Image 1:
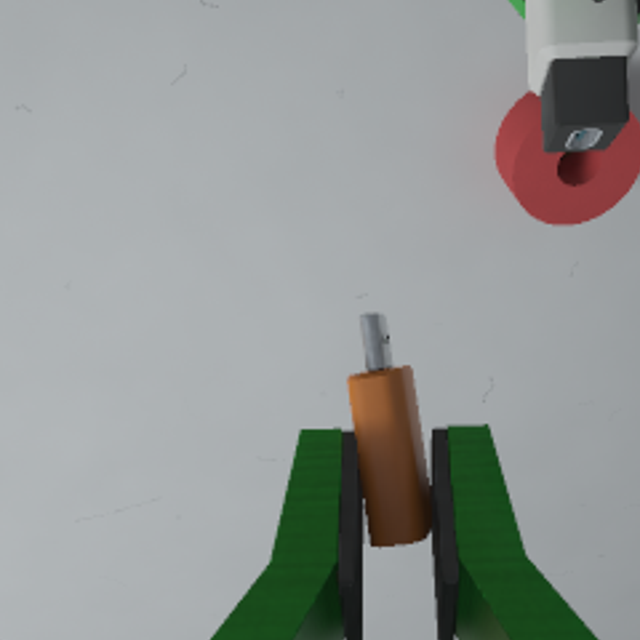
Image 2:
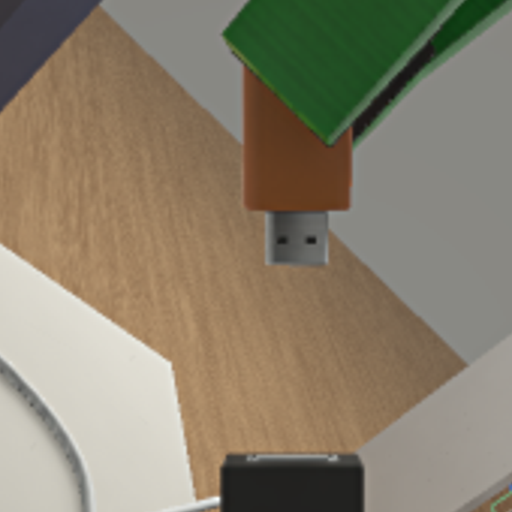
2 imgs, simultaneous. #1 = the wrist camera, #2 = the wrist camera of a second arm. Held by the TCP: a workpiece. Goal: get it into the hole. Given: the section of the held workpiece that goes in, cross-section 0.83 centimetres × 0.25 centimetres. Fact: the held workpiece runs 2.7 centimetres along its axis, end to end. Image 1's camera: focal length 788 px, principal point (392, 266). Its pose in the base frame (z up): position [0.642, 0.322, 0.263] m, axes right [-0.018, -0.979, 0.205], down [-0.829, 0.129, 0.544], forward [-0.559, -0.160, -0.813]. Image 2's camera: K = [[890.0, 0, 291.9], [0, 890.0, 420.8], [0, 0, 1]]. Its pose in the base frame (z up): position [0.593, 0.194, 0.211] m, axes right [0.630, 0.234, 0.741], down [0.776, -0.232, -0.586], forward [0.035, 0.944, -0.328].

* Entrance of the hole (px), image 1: (583, 139)
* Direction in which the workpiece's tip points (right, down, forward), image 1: [-0.15, -0.98, 0.11]
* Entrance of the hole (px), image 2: (292, 458)
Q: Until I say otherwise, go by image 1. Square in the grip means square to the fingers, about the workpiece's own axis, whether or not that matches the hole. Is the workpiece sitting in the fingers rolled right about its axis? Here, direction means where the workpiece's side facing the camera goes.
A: No
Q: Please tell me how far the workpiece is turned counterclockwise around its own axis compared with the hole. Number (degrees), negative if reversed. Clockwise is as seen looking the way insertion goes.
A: 3
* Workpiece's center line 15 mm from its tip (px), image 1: (389, 434)
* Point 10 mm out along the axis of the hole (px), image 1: (587, 217)
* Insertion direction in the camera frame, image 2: [0.00, 0.99, 0.12]
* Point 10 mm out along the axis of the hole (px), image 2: (292, 362)
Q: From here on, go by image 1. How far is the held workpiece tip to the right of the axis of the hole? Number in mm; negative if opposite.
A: -27.2
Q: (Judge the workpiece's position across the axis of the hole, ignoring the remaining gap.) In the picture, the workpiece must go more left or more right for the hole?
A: More right
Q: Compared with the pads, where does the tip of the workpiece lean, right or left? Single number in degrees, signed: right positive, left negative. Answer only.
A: -7
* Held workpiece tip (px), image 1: (372, 314)
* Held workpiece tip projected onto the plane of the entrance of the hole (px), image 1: (368, 148)
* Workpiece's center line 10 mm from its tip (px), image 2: (297, 186)
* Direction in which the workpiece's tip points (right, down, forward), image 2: [-0.01, 0.97, 0.24]
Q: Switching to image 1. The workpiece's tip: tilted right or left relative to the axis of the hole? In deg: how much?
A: 7 deg left
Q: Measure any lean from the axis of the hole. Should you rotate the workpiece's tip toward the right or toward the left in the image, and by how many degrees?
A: Toward the right, 7°
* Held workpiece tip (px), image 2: (296, 265)
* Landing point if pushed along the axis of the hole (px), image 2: (296, 425)
